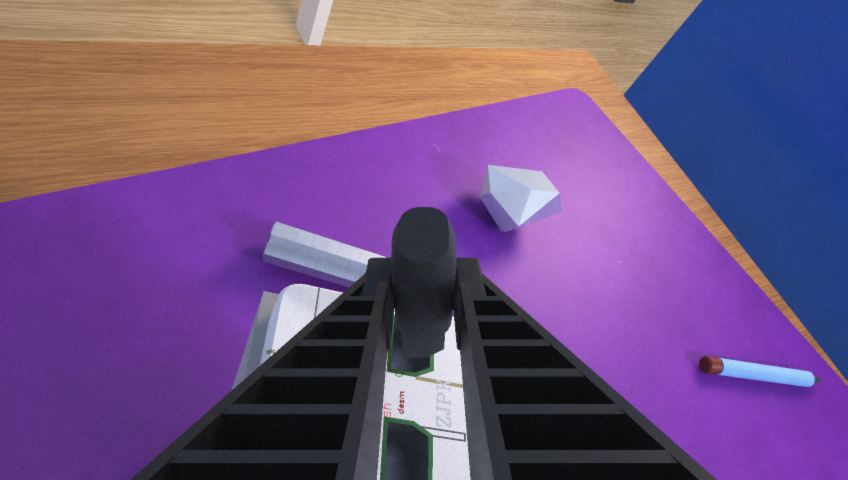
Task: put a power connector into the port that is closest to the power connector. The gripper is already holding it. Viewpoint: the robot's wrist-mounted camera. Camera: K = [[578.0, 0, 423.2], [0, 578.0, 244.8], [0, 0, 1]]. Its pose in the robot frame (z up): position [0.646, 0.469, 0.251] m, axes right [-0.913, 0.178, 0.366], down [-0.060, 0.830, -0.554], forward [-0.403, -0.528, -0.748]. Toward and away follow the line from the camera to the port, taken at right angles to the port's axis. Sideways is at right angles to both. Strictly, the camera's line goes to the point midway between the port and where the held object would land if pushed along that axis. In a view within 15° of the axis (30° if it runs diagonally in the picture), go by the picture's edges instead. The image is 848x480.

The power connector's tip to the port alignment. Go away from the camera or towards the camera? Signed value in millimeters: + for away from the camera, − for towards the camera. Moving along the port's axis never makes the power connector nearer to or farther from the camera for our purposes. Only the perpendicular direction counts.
-0.1
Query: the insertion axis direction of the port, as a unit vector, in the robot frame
[0.00, 0.00, -1.00]
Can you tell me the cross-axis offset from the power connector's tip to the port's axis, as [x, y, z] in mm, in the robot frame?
[0.0, 0.0, 0.0]
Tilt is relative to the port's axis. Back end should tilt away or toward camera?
away
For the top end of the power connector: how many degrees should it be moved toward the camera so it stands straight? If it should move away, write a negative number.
-13°
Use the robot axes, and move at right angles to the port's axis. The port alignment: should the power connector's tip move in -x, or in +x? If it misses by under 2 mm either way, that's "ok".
ok
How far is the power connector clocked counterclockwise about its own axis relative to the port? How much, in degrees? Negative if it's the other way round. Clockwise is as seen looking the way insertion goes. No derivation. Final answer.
+1
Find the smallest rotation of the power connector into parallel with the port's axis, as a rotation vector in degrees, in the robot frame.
[-3, -21, 0]
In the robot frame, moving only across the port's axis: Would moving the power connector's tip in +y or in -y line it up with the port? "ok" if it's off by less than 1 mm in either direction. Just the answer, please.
ok
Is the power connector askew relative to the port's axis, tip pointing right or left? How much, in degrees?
Right, 17 degrees
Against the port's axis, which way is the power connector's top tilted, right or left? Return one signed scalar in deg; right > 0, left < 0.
-17
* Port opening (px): (411, 346)
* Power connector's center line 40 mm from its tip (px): (423, 240)
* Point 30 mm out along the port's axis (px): (456, 291)
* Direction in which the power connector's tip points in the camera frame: [0.00, 0.59, 0.81]
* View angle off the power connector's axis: 27 degrees
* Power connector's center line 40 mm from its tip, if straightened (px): (493, 246)
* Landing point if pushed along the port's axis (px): (411, 346)
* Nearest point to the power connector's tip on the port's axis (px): (423, 331)
